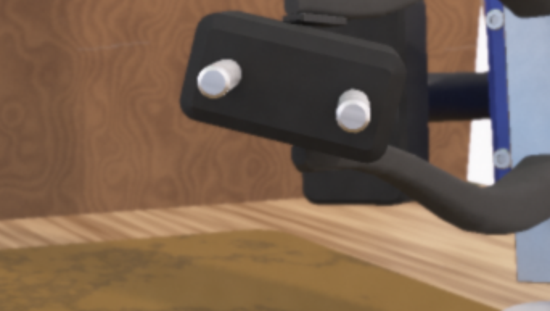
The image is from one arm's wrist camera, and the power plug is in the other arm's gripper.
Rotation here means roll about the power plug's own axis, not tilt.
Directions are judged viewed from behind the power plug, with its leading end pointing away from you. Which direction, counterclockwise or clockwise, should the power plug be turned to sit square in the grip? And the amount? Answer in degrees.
Clockwise, 17°

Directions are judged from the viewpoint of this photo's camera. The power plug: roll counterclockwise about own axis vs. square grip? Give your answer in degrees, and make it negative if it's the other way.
-17
